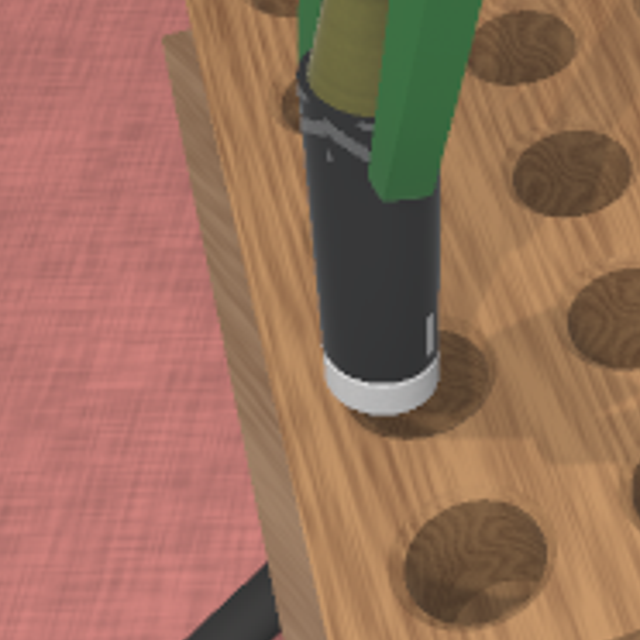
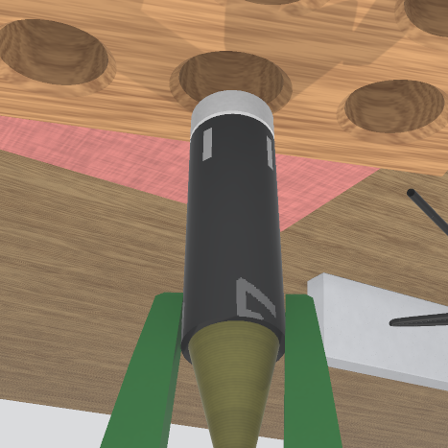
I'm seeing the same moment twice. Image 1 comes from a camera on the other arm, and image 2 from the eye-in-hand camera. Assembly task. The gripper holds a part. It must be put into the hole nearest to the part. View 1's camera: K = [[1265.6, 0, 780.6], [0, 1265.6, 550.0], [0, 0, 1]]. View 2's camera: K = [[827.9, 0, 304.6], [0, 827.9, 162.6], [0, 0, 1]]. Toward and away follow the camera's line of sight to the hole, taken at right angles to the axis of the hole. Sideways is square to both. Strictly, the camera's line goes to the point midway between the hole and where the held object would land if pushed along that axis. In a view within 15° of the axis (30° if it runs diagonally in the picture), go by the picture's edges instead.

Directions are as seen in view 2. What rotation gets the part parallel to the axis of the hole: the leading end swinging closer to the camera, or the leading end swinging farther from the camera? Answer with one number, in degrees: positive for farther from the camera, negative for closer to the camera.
-16
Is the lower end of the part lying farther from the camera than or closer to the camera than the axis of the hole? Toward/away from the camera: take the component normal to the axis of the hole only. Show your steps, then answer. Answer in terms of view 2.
View 2: leading end at (232, 118), hole at (231, 88)
View 1: leading end at (382, 376), hole at (419, 374)
Let g be the gap along the axis, d the offset away from view 2's camera, and s the offset to the right in view 2
s ≈ 0.7 mm
In view 2 it looks 6.7 mm out along the axis: 0.82 g + 0.57 d = 6.7
In view 1 it looks -5.8 mm across the axis (right is positive): -1.0 d + 0.05 s = -5.8
Solving: g = 4.1 mm, d = 5.8 mm
Answer: farther
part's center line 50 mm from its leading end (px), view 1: (372, 138)
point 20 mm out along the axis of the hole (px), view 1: (385, 300)
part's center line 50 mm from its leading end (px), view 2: (233, 300)
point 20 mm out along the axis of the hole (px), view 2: (226, 166)
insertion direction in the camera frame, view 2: [0.00, -0.87, 0.50]
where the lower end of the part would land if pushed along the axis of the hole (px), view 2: (233, 103)
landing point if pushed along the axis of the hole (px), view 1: (389, 391)
